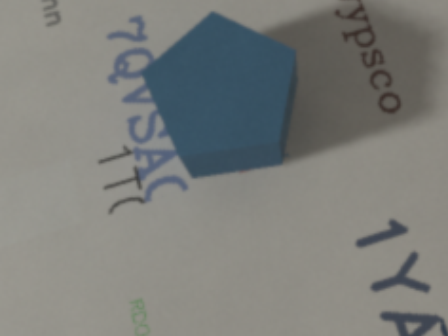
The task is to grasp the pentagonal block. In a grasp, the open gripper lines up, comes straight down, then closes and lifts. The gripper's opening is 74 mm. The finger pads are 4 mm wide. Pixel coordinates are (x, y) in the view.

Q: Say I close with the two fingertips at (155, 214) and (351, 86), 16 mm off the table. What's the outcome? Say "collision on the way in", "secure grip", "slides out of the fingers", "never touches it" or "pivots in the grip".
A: slides out of the fingers
